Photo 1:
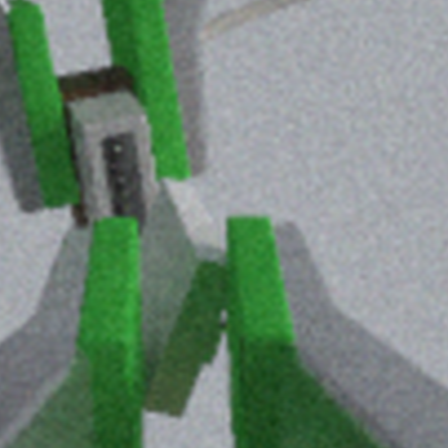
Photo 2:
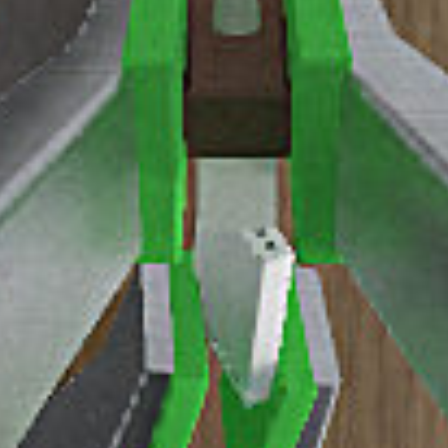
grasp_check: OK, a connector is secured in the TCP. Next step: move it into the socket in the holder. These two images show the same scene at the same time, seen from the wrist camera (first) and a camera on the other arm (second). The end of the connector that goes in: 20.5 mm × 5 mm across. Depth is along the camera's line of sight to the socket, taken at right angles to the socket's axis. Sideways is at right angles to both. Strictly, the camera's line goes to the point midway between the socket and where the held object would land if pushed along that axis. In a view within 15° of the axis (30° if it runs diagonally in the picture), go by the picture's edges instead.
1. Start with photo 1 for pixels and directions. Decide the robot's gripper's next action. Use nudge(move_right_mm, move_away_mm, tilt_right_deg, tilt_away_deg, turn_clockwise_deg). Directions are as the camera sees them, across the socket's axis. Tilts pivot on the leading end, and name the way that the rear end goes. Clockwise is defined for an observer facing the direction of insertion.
nudge(0.0, -3.3, 5, 2, -27)
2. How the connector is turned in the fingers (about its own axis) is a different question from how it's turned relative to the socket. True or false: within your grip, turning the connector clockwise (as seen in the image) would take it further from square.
True
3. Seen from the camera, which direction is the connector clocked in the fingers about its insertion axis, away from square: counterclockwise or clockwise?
clockwise
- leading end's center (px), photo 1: (154, 243)
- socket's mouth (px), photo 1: (126, 197)
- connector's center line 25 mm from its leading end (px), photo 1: (184, 323)
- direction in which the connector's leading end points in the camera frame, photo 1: [-0.17, -0.41, 0.90]
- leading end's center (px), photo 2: (245, 209)
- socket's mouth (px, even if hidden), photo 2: (237, 163)
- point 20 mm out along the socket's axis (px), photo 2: (238, 266)
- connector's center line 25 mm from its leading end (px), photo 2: (232, 326)
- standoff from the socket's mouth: 12 mm
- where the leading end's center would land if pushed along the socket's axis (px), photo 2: (245, 148)
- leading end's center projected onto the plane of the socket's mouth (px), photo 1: (136, 214)
